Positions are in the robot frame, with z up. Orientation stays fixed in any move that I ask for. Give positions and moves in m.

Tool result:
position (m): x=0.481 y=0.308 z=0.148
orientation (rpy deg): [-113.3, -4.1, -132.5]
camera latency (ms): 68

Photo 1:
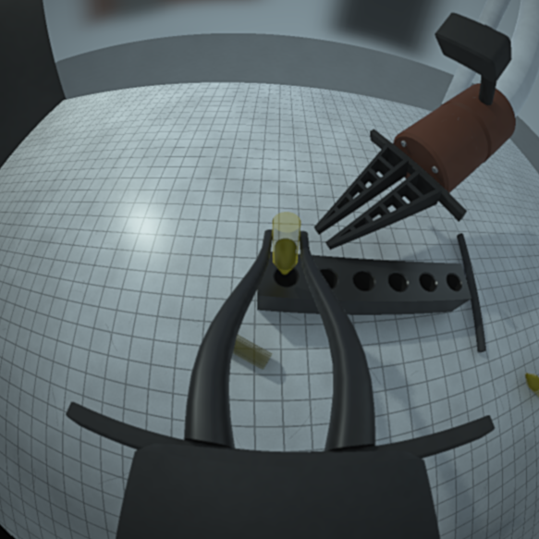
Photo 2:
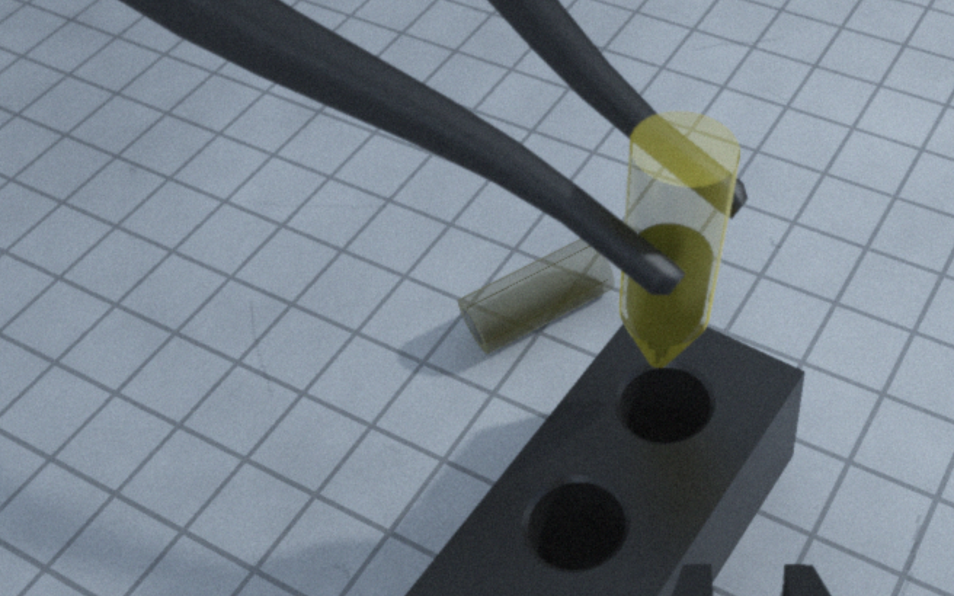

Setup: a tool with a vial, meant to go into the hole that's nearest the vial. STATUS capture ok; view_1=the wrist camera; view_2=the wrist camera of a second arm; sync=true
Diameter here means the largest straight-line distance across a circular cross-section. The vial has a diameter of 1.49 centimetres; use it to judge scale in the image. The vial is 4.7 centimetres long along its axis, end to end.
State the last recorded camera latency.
68 ms
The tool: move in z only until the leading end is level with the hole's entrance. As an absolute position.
x=0.481 y=0.308 z=0.139
